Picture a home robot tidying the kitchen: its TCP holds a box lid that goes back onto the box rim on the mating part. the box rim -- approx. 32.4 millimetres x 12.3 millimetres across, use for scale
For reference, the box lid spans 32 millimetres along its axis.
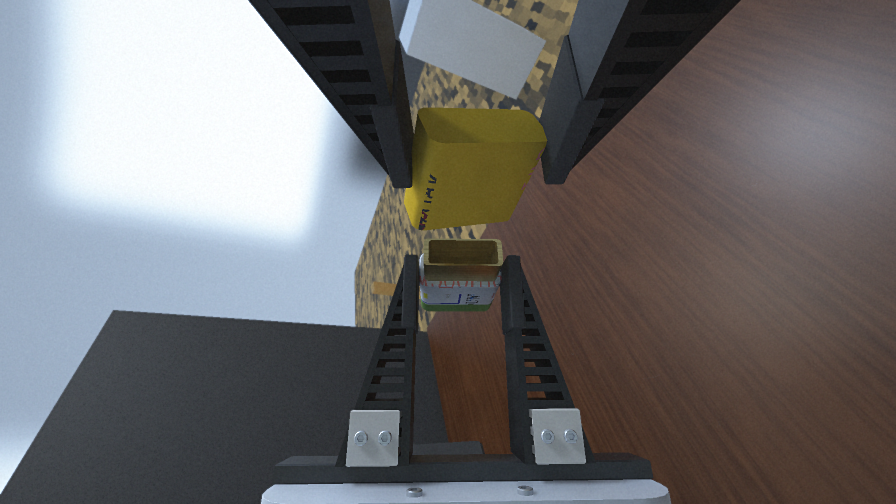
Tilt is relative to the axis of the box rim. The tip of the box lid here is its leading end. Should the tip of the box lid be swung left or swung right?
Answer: It should be swung right.
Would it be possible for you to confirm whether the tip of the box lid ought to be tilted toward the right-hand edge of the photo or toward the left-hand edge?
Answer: It ought to be tilted toward the right-hand edge.
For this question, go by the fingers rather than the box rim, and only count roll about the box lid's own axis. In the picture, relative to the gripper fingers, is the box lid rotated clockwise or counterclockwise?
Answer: It's rotated counterclockwise.
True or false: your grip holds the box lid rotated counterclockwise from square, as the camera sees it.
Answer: True
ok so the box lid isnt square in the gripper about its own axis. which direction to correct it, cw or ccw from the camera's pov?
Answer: cw
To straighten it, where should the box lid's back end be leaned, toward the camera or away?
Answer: It should be leaned toward the camera.
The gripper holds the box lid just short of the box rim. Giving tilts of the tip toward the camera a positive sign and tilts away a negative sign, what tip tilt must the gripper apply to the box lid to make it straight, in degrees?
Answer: -13°
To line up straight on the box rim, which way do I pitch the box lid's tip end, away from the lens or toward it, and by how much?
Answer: Away from the lens, 13°
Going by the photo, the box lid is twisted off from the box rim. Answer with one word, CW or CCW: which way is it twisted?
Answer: CCW
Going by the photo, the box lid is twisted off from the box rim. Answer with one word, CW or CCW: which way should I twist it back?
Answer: CW
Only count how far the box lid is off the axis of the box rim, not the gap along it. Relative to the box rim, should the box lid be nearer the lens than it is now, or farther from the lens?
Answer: Nearer
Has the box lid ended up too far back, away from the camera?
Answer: Yes
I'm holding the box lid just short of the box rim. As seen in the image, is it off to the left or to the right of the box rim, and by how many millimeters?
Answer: To the left, 3.9 mm
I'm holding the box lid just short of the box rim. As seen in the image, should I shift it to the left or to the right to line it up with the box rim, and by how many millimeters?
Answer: To the right, 3.9 mm
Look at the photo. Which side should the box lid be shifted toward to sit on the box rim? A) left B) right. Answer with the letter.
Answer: B
